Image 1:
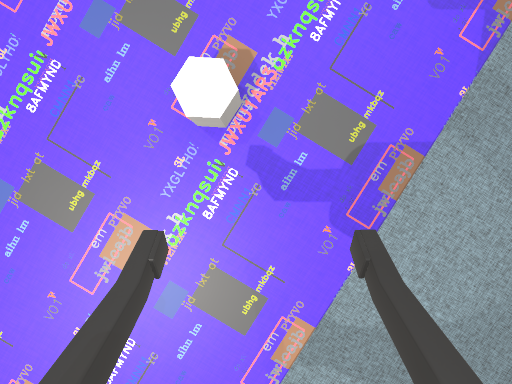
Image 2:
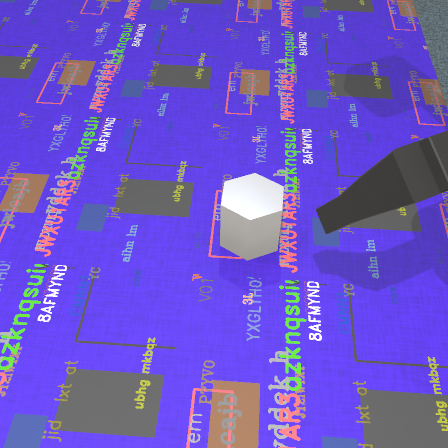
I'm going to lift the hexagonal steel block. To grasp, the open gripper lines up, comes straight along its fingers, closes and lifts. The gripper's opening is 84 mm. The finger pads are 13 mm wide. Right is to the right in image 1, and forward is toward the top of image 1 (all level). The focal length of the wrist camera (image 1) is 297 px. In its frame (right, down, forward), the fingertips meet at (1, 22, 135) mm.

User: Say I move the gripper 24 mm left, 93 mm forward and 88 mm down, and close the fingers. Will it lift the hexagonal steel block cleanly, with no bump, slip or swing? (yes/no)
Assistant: yes
